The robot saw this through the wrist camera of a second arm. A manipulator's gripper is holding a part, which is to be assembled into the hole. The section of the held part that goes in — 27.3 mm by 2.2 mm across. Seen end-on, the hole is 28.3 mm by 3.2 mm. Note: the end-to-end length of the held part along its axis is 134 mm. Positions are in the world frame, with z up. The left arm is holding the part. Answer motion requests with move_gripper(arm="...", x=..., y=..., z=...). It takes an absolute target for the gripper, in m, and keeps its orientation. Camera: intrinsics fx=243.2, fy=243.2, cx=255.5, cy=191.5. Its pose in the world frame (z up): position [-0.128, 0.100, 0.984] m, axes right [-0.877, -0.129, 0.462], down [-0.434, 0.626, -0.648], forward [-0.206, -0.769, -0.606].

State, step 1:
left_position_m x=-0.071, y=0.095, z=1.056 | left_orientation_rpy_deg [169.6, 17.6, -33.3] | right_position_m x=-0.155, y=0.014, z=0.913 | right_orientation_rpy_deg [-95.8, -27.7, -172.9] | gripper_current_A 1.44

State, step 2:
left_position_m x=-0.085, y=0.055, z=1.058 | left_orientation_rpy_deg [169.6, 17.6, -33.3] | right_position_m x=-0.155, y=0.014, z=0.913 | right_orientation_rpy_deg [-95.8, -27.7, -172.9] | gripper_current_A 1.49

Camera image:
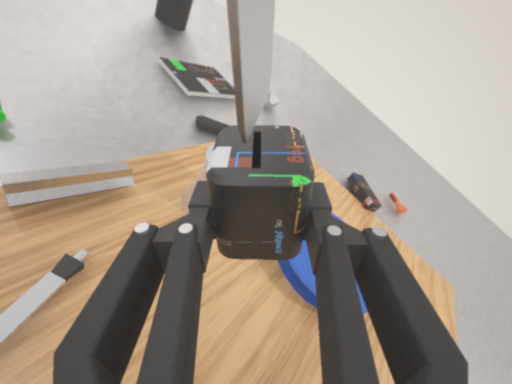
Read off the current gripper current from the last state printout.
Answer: 1.49 A
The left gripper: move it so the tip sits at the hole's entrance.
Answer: move_gripper(arm="left", x=-0.091, y=0.050, z=1.046)
